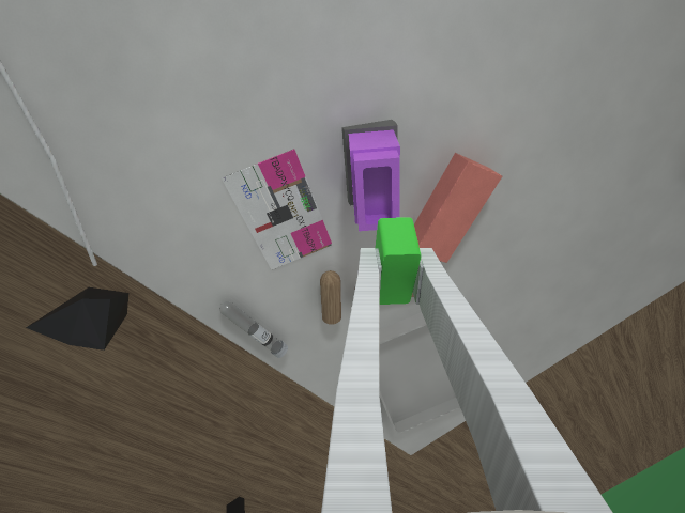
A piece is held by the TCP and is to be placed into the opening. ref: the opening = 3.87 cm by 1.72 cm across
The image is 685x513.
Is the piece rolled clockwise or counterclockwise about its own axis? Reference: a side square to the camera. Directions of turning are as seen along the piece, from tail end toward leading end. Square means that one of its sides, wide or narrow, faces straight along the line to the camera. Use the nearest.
Clockwise
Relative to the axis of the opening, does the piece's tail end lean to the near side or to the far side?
Far side
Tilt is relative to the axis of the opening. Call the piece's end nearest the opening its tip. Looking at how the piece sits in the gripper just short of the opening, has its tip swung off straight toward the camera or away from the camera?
Its tip has swung 14° toward the camera.
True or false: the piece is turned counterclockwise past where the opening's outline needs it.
False
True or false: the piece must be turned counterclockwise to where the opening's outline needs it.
True
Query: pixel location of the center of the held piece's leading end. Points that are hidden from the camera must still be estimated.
(391,245)
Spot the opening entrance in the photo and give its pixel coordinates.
(378,196)
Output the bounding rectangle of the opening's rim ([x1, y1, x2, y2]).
[362, 165, 392, 224]
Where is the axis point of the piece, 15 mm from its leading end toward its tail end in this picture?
(395,268)
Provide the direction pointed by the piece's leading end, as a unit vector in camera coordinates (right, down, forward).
[-0.04, -0.75, 0.65]
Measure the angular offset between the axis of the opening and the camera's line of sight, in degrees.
27°
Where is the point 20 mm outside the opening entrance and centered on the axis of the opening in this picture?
(381,212)
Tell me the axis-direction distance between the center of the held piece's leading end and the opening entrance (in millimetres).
54.9 mm
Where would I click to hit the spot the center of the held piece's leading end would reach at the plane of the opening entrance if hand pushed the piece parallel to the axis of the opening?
(381,196)
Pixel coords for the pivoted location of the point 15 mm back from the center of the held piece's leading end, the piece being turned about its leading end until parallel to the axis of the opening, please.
(395,262)
